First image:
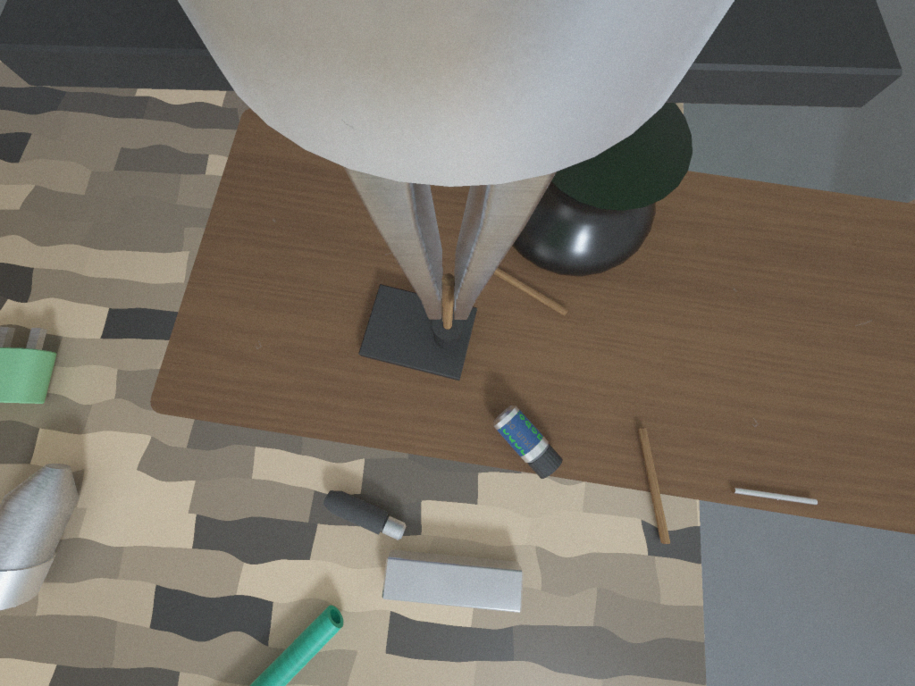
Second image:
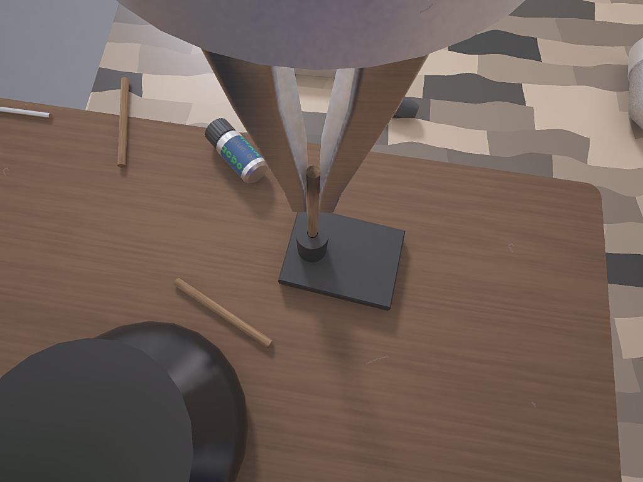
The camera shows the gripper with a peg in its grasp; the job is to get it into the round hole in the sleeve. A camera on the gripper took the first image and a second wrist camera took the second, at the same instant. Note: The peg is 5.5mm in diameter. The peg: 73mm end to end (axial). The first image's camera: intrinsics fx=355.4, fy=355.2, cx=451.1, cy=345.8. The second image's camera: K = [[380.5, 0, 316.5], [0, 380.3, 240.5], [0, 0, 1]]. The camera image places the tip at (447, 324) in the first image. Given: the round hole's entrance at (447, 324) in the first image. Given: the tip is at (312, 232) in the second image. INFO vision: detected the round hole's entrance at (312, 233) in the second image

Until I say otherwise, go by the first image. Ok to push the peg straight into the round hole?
Yes. It's lined up and straight, so push it straight in.
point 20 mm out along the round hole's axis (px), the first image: (447, 315)
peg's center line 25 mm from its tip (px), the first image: (447, 313)
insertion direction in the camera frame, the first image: [-0.02, 0.20, 0.98]
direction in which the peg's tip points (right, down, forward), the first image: [-0.02, 0.19, 0.98]
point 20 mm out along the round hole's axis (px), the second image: (312, 220)
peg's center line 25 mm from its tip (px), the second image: (312, 216)
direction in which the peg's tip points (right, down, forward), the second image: [-0.02, 0.29, 0.96]
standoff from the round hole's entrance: 0.2 mm
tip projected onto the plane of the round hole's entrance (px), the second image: (312, 232)
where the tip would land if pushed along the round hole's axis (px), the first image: (447, 325)
